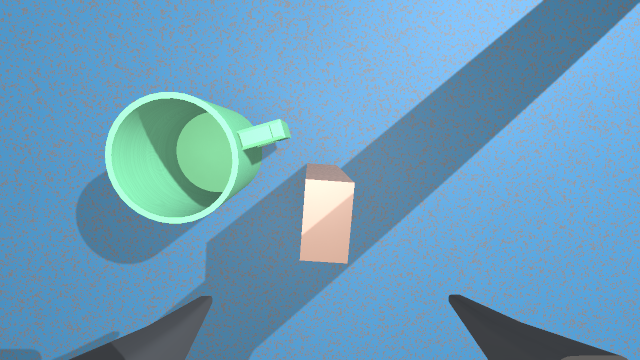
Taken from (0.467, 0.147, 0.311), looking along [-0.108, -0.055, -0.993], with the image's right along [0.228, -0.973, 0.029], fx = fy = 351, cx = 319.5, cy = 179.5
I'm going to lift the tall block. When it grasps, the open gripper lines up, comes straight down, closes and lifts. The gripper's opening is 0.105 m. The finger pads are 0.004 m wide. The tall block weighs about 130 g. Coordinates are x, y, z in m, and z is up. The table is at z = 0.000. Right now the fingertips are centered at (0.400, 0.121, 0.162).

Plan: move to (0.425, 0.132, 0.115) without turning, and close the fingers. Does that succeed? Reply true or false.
true

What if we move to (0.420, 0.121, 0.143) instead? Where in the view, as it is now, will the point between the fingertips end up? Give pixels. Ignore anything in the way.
(338, 245)

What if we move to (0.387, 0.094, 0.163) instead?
(384, 340)
